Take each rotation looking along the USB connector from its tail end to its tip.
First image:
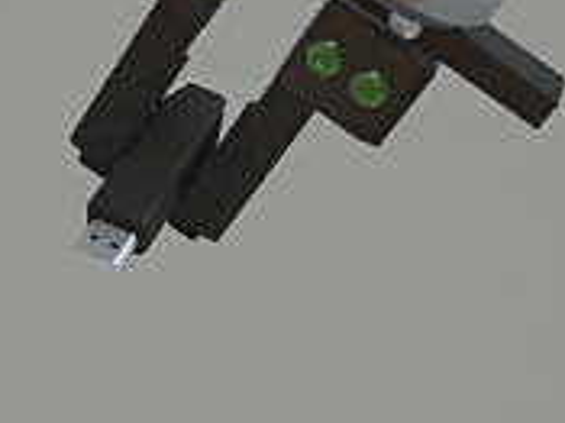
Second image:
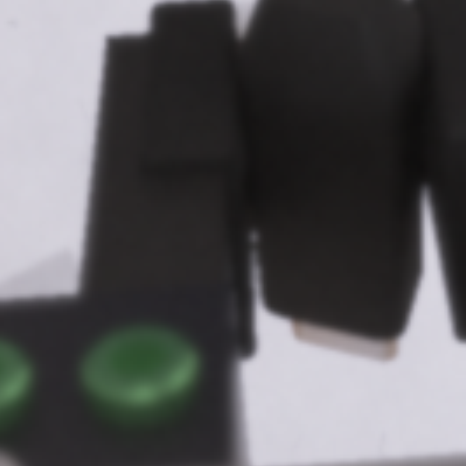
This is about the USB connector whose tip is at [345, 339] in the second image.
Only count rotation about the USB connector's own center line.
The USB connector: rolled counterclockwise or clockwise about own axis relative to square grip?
clockwise
